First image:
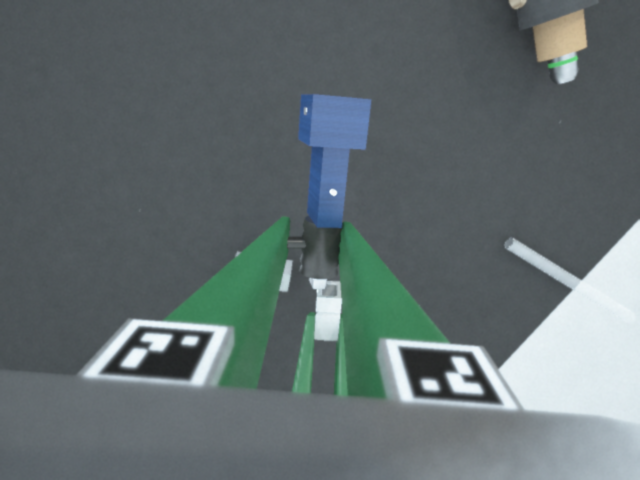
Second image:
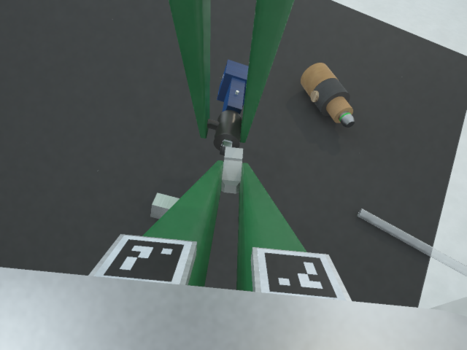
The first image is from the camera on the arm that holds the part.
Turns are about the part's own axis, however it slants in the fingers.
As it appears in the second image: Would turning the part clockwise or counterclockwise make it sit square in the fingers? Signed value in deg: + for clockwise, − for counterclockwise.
-13.0
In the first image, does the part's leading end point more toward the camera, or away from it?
away
